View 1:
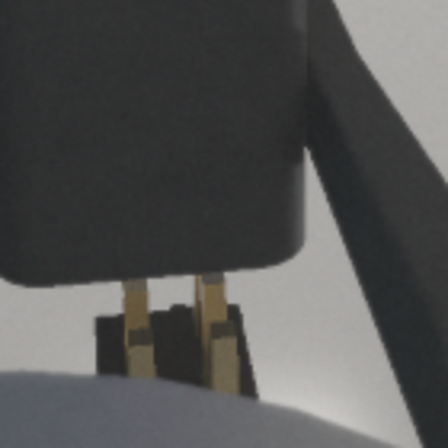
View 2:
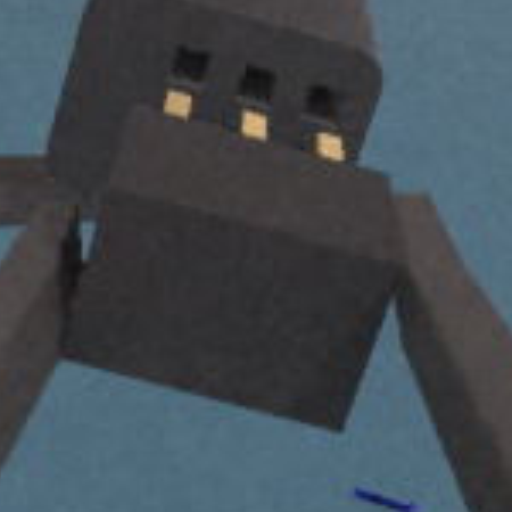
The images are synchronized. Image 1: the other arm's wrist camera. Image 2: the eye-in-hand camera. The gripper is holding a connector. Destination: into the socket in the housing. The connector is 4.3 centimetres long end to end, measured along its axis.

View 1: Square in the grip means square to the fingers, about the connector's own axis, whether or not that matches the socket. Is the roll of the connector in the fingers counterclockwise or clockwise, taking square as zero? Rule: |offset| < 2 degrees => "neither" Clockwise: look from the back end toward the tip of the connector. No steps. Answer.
clockwise

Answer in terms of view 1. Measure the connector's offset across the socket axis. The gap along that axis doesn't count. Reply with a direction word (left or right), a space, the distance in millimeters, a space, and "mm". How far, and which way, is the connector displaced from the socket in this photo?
right 2.7 mm

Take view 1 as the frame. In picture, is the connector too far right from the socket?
Yes
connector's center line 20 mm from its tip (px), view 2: (236, 220)
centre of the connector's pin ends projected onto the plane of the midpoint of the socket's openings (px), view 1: (171, 146)
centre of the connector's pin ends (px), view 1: (174, 280)
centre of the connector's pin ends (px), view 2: (241, 158)
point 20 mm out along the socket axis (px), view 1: (156, 263)
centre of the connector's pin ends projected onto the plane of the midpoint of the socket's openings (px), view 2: (246, 102)
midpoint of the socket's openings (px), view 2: (247, 117)

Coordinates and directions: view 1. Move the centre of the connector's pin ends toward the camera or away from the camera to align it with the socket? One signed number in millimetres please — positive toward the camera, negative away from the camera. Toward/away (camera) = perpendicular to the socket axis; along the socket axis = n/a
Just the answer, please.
-0.8
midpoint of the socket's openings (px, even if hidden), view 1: (153, 144)
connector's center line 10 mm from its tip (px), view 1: (175, 337)
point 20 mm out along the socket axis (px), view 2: (243, 167)
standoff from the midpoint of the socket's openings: 22.5 mm

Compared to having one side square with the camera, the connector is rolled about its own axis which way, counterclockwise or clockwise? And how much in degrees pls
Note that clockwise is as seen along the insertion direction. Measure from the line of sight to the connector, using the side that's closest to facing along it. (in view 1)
clockwise, 4.3 degrees
